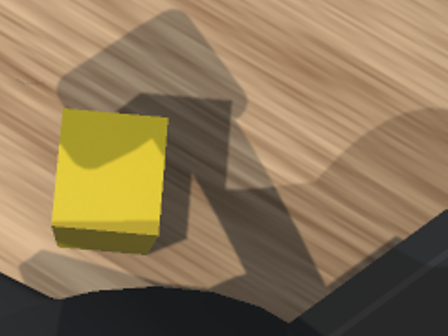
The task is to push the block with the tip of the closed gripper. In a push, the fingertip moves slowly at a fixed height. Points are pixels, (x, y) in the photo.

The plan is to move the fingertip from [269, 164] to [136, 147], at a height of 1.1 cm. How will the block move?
It slides, and turns counterclockwise by about 15° (seen from above).
